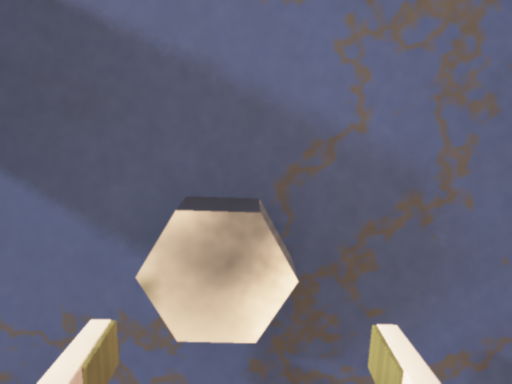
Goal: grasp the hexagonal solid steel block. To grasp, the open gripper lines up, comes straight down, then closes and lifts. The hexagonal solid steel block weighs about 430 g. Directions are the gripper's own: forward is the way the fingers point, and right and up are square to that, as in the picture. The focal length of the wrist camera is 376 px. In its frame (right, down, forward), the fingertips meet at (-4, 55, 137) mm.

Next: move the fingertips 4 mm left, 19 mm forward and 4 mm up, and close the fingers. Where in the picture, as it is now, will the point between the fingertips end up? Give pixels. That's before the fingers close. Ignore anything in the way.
(236, 307)

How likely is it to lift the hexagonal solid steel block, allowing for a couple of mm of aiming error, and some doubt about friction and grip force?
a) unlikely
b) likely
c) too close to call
c

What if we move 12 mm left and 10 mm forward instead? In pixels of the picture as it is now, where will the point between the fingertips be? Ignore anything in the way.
(213, 327)

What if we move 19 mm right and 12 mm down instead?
(294, 372)

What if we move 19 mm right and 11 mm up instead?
(296, 318)

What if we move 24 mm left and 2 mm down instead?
(180, 346)
